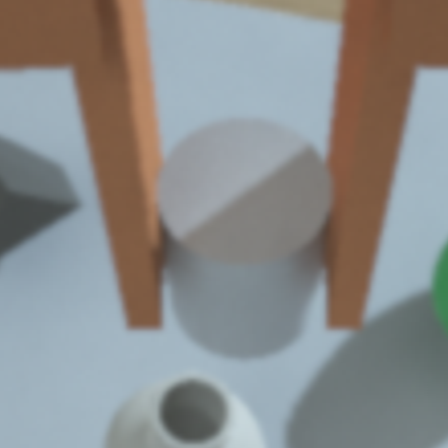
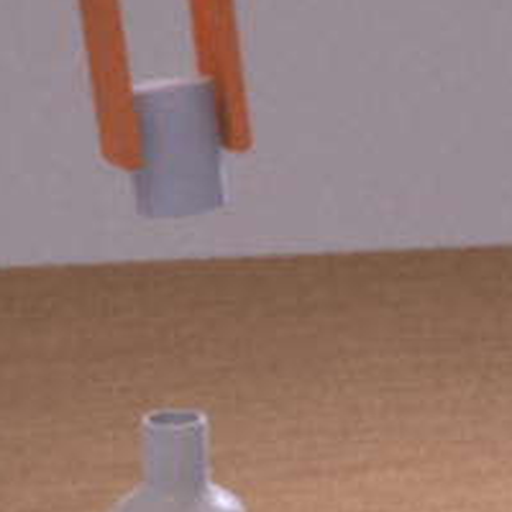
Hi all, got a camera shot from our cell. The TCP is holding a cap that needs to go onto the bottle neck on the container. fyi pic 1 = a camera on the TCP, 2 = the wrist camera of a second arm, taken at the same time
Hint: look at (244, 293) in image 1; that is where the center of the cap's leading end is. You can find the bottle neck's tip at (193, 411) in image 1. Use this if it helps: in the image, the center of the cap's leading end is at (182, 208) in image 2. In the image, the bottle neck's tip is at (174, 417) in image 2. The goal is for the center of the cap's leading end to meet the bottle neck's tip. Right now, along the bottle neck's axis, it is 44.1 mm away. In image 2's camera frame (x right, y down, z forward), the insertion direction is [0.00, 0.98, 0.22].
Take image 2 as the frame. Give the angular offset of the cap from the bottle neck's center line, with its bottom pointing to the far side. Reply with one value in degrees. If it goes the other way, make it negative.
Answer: 2
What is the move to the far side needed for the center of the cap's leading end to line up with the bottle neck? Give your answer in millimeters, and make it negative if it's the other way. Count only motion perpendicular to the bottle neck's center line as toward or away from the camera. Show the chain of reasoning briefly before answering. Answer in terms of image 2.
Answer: Image 2: bottom at (182, 208), bottle neck at (174, 417)
Image 1: bottom at (244, 293), bottle neck at (193, 411)
Let g be the gap along the axis, d the offset away from image 2's camera, and s the offset to the right in image 2
s ≈ 3.0 mm
In image 2 it looks 42.5 mm out along the axis: 0.96 g + 0.28 d = 42.5
In image 1 it looks 16.0 mm out along the axis: 0.35 g + 0.93 d - 0.07 s = 16.0
Solving: g = 44.0 mm, d = 0.9 mm
Final answer: -0.9
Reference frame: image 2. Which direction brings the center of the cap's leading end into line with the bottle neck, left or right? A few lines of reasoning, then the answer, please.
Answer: Bottom at (182, 208), bottle neck at (174, 417)
Gap along the axis ≈ 44.1 mm
Pushed straight on, it lands at (188, 416)
Its miss has a component of 14.5 px right
Scale that way ≈ 4.79 px/mm
Offset = 14.5 / 4.79 = 3.0 mm
Final answer: left
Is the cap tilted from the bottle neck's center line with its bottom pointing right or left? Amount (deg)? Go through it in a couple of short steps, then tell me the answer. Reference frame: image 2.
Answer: Bottom at (182, 208)
20 mm back along its center line: (169, 111)
If it were straight, that would be at (180, 110)
The difference has a component of 11.2 px left
At about 5.01 px/mm, that's 11.2 / 5.01 = 2.2 mm
Its rear end leans asin(2.2 / 20) = 6° that way, so its bottom points right
Final answer: right, 6 degrees
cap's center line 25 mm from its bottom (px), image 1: (244, 190)
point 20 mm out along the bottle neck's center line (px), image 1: (203, 363)
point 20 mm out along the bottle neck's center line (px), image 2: (171, 324)
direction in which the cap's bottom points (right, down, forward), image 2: [0.11, 0.96, 0.26]
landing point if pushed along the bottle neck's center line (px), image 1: (212, 413)
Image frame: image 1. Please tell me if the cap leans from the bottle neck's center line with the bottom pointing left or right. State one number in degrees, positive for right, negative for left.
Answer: 7
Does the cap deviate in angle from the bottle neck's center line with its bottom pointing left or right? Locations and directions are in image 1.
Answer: right
